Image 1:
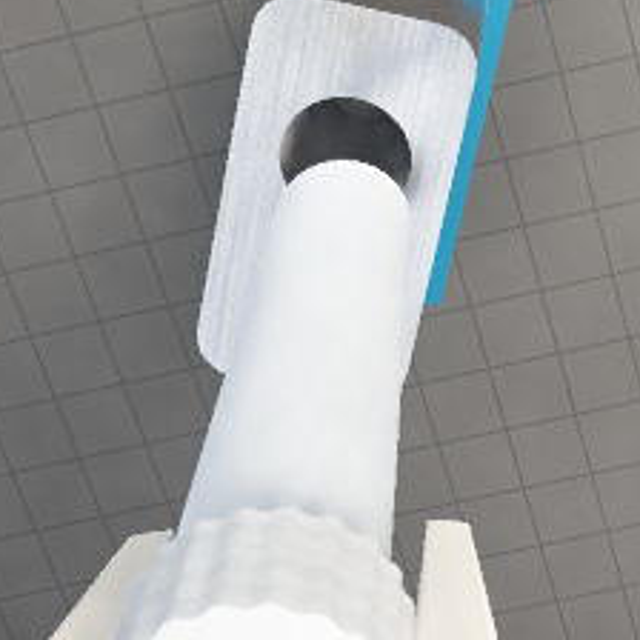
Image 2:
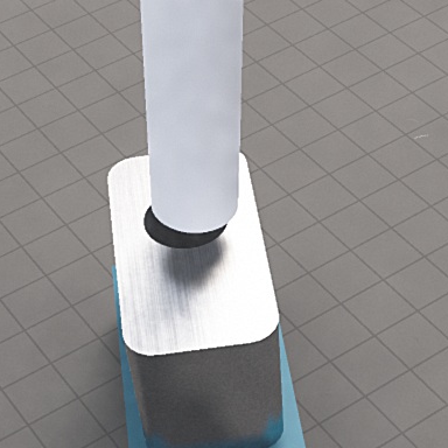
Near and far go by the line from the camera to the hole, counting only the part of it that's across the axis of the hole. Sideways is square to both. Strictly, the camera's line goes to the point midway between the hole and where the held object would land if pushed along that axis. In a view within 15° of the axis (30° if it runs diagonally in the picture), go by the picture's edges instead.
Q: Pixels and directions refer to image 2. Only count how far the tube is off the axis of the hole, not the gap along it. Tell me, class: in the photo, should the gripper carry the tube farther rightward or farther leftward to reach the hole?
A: It should carry it farther leftward.
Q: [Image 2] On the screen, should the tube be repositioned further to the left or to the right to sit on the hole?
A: It should be repositioned further to the left.
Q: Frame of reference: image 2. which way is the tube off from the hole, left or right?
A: right
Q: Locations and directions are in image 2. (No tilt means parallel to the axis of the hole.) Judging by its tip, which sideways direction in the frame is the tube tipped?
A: Left
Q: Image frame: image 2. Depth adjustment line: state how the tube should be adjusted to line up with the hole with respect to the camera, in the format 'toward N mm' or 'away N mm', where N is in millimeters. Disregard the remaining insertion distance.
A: away 6 mm
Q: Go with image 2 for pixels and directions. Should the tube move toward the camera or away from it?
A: away
